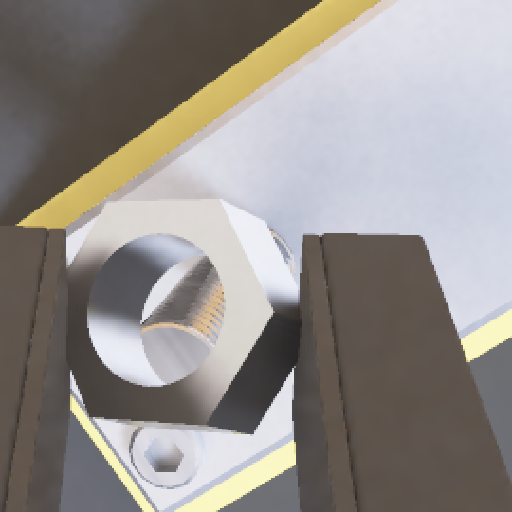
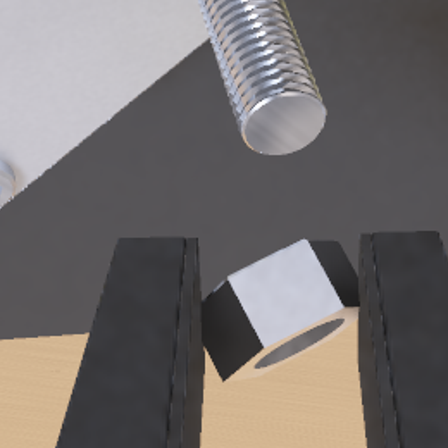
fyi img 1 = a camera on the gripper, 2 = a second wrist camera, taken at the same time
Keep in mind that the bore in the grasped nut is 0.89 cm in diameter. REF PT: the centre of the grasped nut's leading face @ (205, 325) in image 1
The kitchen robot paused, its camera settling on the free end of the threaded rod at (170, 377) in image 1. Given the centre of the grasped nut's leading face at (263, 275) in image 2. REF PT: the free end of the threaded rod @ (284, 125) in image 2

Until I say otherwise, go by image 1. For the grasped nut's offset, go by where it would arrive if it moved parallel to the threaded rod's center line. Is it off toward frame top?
Yes

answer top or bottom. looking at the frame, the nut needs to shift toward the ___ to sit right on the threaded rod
bottom

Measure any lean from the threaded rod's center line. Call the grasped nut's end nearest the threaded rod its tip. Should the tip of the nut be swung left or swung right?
It should be swung left.

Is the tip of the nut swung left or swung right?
It's swung right.
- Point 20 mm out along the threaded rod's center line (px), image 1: (87, 489)
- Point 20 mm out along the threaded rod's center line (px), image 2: (345, 299)
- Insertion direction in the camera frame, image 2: [-0.25, -0.74, 0.63]
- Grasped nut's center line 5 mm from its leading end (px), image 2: (289, 325)

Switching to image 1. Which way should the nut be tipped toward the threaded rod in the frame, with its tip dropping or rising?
rising

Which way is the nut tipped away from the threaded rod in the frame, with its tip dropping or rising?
dropping
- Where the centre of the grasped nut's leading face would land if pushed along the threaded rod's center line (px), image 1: (237, 281)
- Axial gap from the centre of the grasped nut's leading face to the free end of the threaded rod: 10 mm
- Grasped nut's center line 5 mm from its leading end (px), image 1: (168, 313)
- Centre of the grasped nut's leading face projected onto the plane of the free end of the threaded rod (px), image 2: (237, 191)

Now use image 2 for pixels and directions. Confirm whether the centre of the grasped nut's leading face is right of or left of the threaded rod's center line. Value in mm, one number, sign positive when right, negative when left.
-6

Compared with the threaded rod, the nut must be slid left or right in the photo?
Right
